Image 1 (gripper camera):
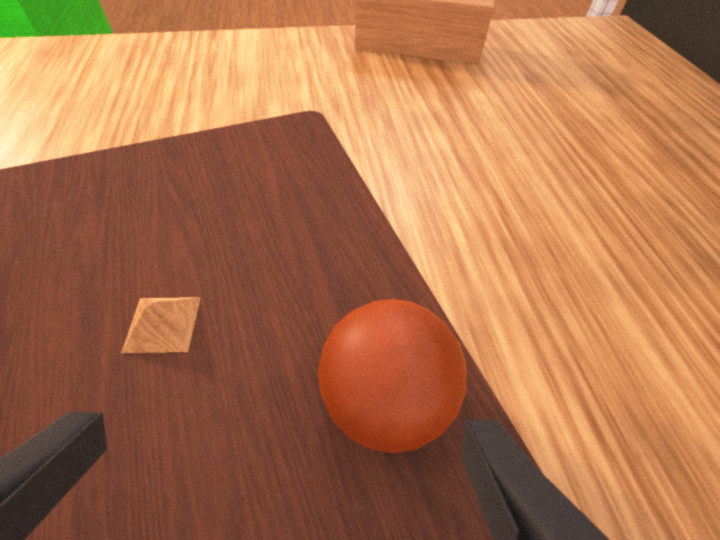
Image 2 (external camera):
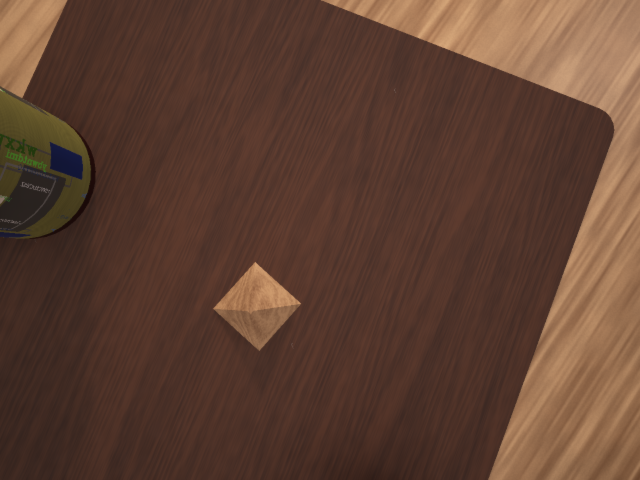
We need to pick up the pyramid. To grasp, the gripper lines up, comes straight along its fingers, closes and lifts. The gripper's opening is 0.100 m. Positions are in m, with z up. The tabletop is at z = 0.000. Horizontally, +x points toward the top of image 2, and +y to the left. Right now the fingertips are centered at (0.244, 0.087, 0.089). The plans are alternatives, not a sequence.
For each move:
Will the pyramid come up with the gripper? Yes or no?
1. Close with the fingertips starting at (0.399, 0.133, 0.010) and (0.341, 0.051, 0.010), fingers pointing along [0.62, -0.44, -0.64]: No
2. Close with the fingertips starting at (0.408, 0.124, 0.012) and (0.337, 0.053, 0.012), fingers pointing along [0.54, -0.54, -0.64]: No
